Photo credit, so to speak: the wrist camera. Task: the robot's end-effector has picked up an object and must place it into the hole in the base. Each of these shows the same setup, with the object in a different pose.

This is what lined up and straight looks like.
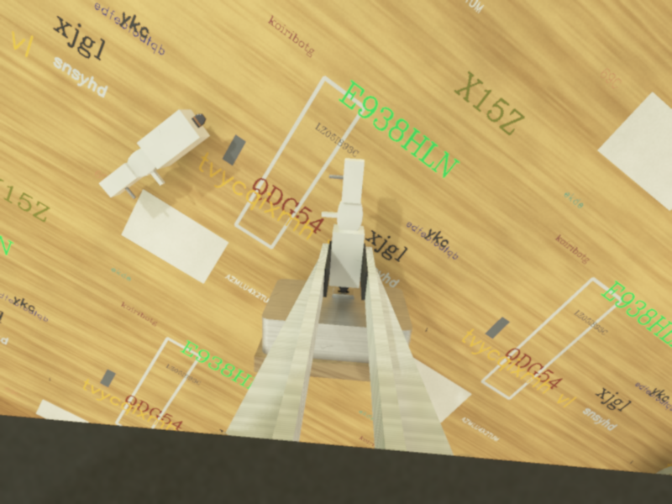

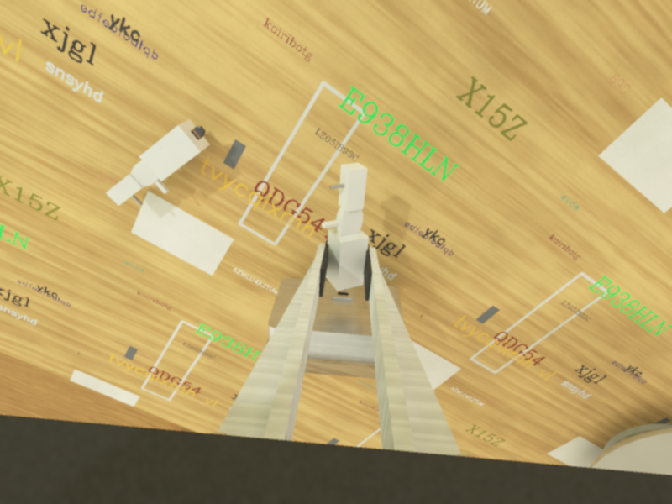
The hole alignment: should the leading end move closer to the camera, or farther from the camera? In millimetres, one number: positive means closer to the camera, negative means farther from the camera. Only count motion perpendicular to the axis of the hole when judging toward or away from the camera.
-6.1
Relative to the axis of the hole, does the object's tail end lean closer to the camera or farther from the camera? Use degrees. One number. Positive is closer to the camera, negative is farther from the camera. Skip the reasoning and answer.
0
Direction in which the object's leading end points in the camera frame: [-0.06, 0.85, 0.52]

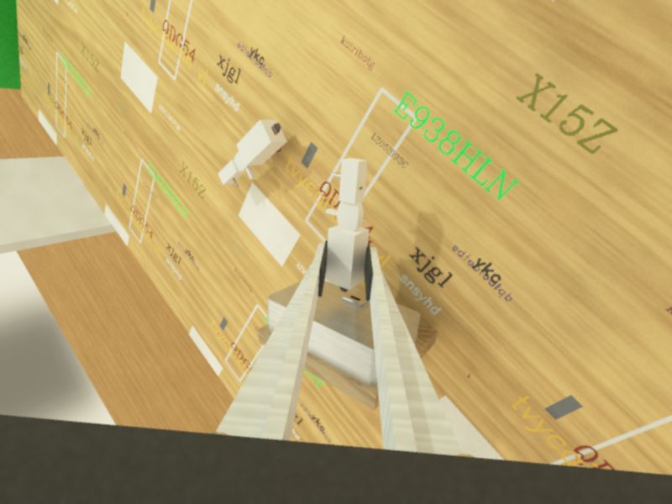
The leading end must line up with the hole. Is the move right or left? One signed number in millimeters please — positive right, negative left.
5.3
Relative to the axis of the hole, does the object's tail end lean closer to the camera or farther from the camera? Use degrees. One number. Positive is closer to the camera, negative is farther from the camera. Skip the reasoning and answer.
0
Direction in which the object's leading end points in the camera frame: [-0.07, 0.93, 0.37]

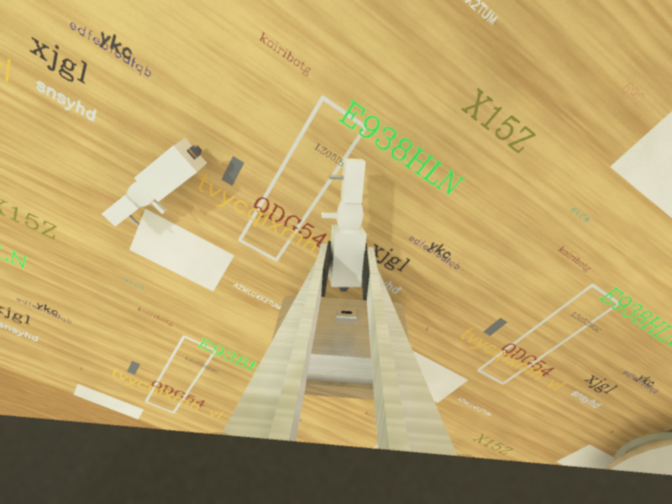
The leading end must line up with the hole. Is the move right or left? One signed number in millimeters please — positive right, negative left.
2.1
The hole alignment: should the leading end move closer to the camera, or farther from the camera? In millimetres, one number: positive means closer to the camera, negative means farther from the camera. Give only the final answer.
-0.8
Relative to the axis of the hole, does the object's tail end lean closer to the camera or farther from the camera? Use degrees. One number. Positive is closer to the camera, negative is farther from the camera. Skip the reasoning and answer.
-11
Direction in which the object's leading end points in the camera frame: [-0.07, 0.93, 0.37]
